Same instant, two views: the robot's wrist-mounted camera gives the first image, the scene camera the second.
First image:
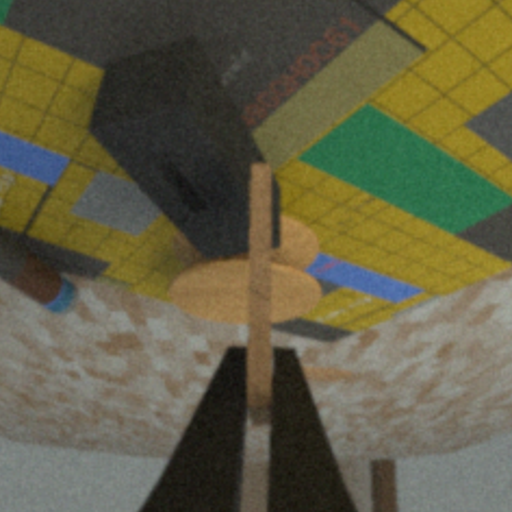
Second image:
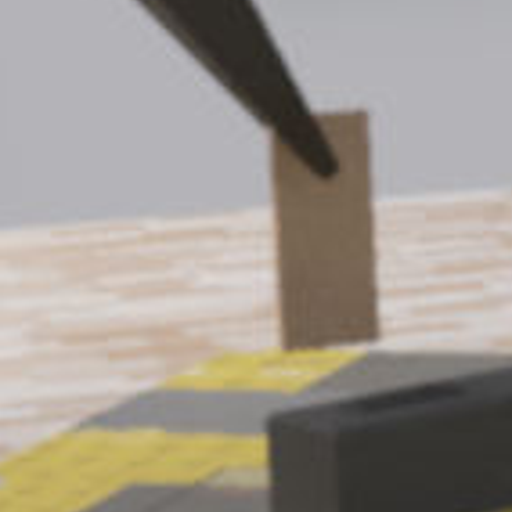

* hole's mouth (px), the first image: [183, 189]
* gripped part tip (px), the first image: [262, 192]
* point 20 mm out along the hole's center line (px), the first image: [176, 257]
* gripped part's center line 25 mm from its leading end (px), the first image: [261, 289]
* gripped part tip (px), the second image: [329, 346]
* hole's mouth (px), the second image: [401, 392]
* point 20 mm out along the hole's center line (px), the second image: [397, 302]
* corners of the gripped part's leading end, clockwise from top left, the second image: [278, 350], [375, 340], [380, 343], [283, 353]
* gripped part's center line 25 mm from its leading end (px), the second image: [324, 236]
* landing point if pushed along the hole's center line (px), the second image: [331, 380]
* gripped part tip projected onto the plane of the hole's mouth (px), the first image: [262, 166]

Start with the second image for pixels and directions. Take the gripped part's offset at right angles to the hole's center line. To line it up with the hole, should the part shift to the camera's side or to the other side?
the camera's side

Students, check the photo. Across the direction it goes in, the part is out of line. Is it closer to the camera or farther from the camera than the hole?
Farther

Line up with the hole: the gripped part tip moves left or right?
right

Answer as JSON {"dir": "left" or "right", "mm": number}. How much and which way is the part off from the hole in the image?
{"dir": "left", "mm": 15.5}

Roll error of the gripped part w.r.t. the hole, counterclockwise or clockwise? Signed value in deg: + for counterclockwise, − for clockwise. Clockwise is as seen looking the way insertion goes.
-18

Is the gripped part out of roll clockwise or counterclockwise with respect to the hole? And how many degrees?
clockwise, 18 deg

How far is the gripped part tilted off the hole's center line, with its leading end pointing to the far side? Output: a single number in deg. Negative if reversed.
0

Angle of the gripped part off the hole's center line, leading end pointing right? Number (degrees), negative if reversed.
0
